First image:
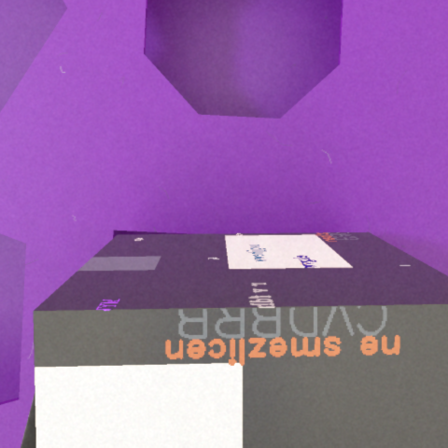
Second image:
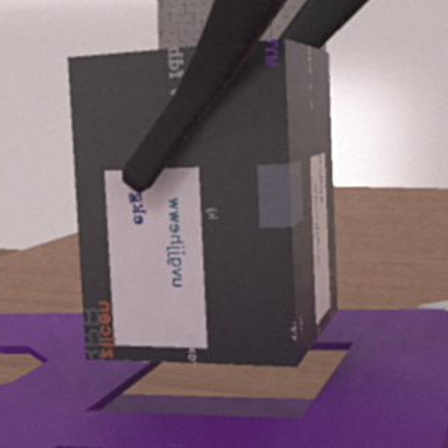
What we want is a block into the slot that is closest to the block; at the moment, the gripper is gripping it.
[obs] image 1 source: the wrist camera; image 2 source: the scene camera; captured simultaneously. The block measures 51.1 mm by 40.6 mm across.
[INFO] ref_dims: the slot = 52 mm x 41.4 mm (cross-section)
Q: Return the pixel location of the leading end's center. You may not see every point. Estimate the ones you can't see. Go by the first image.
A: (244, 331)
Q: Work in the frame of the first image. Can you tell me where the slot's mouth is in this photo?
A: (228, 330)
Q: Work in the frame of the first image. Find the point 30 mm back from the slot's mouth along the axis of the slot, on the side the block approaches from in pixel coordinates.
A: (228, 376)
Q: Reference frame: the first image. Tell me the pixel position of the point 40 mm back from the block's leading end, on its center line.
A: (258, 417)
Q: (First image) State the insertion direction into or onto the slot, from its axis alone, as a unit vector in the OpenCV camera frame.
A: [-0.02, -0.01, 1.00]
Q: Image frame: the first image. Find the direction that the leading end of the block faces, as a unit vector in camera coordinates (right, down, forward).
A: [-0.05, -0.05, 1.00]
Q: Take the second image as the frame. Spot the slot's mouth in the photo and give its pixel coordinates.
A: (229, 373)
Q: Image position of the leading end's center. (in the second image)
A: (221, 333)
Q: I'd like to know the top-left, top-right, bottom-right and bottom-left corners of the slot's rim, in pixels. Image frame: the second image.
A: (85, 410), (178, 341), (354, 342), (300, 418)
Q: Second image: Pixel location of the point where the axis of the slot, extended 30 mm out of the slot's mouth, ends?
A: (216, 229)
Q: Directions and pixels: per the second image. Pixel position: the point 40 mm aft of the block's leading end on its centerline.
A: (212, 140)
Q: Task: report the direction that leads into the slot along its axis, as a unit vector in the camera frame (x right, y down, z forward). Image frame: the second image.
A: [0.10, 0.99, 0.11]
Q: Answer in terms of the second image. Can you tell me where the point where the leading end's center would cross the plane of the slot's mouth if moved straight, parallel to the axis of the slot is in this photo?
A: (225, 369)
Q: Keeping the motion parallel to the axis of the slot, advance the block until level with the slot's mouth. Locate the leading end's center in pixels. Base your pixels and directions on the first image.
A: (243, 322)
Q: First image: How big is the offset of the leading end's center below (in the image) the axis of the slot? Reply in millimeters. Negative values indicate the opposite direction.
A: -1.8
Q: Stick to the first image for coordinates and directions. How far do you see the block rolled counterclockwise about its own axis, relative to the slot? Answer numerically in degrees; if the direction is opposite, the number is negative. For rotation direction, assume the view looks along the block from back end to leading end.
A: 3.1
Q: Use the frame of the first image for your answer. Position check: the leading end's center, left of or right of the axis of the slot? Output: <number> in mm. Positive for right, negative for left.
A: 3.3
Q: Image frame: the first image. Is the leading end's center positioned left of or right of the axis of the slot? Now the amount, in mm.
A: right, 3.3 mm
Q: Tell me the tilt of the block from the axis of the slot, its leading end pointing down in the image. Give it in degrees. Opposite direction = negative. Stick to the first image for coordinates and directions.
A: -2.3
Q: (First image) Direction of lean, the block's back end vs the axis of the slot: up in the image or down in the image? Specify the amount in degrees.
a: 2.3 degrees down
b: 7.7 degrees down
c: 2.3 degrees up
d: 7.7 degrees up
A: a
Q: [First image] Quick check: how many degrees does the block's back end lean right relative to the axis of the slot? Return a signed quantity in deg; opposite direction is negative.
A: 1.5
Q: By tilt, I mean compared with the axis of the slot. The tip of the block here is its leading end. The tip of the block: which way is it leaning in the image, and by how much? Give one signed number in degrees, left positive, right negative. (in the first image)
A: 1.5°
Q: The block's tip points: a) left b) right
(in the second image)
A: a
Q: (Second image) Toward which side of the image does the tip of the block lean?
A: Left
